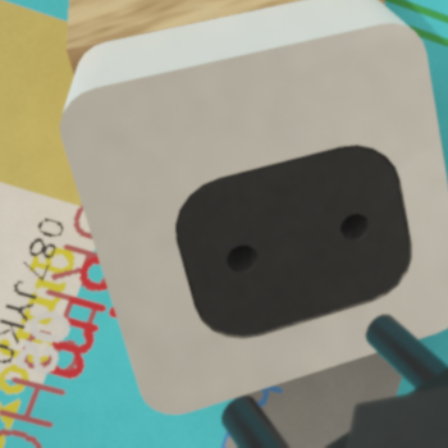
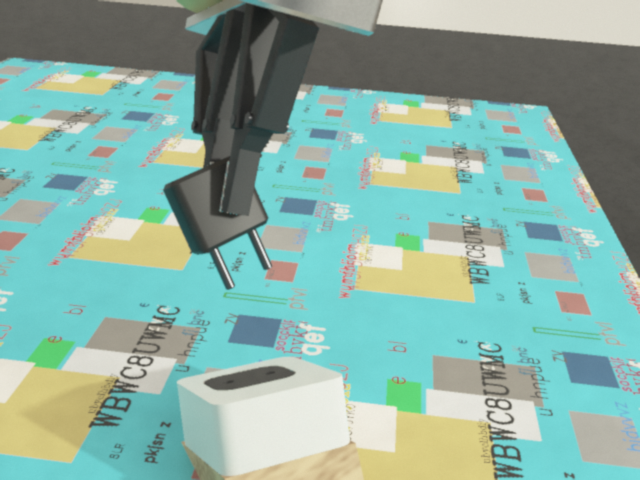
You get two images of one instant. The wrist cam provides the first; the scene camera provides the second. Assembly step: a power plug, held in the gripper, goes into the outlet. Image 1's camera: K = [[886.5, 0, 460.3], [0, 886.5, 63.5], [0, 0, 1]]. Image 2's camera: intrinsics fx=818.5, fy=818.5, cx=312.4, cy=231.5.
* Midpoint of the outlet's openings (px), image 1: (299, 242)
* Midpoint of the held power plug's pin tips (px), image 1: (311, 367)
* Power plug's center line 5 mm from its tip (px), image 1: (331, 389)
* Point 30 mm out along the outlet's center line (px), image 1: (331, 341)
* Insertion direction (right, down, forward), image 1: [-0.31, -0.26, 0.91]
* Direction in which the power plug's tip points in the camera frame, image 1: [-0.58, -0.24, 0.78]
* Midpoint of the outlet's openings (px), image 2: (249, 377)
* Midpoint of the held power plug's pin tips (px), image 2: (249, 278)
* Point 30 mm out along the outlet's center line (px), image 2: (240, 308)
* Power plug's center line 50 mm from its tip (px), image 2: (200, 169)
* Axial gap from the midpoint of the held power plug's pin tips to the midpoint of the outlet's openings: 43 mm
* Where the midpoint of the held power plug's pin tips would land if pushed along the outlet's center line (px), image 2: (262, 378)
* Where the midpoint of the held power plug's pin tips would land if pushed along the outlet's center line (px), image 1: (270, 216)
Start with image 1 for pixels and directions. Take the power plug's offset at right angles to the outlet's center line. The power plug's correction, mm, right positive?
3 mm
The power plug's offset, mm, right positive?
-3 mm
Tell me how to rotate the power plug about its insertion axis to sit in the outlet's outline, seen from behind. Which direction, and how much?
Clockwise, 3 degrees
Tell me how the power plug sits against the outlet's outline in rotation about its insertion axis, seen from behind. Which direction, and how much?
Counterclockwise, 3 degrees
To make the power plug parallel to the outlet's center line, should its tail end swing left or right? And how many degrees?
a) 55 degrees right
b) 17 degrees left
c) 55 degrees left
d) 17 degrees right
b
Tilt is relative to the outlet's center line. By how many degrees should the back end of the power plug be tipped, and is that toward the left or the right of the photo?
17°, toward the left.
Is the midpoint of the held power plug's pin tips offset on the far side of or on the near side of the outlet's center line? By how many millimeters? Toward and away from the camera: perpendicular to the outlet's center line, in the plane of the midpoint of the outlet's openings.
Near side, 6 mm
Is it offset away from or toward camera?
Toward
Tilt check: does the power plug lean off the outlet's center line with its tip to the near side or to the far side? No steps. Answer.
Near side
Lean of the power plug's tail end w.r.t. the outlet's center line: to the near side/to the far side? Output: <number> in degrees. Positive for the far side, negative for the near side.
4
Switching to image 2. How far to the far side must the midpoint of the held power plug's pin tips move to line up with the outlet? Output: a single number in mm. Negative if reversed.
4
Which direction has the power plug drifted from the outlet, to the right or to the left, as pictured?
It has drifted to the right.
